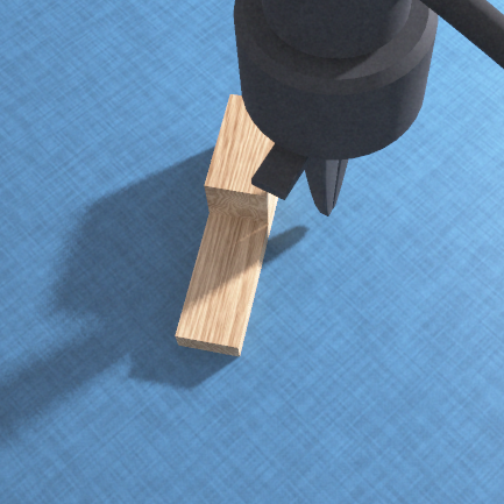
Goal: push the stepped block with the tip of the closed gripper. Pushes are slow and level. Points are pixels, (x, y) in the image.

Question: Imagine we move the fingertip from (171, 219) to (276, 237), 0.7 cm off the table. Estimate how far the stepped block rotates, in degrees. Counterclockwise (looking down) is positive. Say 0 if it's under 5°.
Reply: 44
